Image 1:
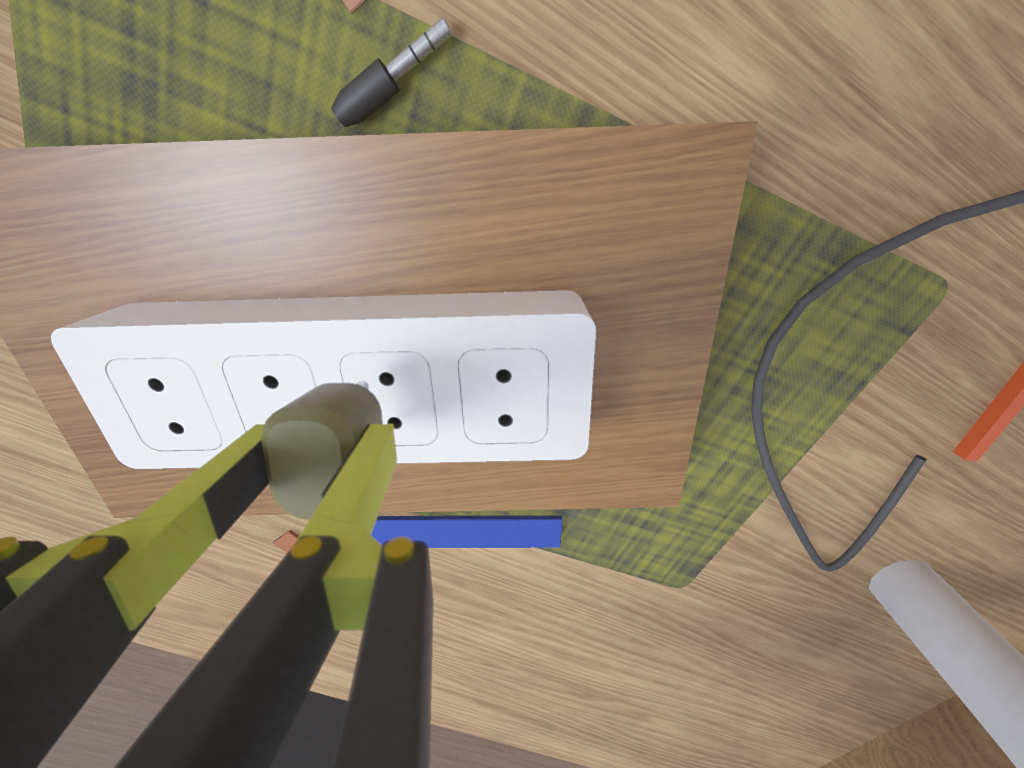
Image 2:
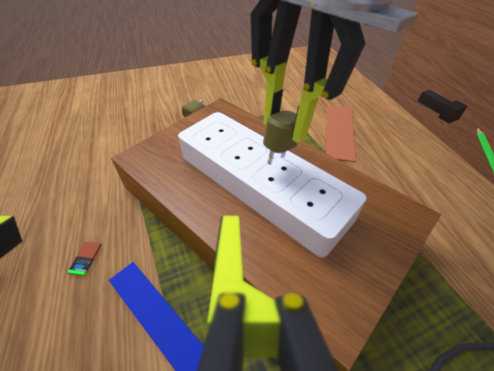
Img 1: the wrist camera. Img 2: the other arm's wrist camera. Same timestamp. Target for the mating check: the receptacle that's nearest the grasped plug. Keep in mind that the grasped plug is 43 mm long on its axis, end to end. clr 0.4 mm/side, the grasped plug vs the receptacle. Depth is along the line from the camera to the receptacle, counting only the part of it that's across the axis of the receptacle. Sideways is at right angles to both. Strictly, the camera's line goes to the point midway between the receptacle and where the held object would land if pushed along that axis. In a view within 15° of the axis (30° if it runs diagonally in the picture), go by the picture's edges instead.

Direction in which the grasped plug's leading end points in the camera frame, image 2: [-0.13, 0.77, 0.63]
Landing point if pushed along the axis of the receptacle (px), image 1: x=375, y=395
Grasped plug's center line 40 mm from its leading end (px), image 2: x=285, y=120

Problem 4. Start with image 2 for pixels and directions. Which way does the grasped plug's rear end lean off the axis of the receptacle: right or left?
Right

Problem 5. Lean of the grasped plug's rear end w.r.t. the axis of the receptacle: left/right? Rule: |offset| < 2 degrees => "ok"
Right

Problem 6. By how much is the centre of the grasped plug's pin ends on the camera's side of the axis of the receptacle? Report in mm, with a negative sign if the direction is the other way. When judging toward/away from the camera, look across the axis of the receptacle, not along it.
-5.2

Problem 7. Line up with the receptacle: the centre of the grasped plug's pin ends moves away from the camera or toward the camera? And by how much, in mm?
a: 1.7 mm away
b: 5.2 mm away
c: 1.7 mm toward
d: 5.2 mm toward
d

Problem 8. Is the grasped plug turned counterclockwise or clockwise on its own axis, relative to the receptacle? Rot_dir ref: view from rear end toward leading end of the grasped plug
Clockwise
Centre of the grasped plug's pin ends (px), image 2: x=276, y=160
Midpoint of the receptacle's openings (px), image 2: x=277, y=173
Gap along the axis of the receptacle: 11.8 mm

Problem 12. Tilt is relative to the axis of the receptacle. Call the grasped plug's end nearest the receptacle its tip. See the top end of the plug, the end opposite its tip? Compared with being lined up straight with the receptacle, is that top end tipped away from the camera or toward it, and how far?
Away from the camera, 10 degrees.

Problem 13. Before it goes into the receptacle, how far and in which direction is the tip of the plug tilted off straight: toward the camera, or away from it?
10° toward the camera
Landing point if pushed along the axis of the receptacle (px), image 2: x=275, y=169
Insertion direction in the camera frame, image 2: [0.00, 0.67, 0.74]
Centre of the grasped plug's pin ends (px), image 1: x=365, y=412
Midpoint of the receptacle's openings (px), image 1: x=390, y=401

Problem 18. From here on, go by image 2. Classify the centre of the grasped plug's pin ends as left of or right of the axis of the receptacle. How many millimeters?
Left, 2.8 mm

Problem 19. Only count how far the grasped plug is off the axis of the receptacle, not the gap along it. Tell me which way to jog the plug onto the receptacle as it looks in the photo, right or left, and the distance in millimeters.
Right, 2.8 millimeters
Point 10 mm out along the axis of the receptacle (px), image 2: x=278, y=165
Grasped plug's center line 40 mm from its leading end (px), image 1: x=311, y=465
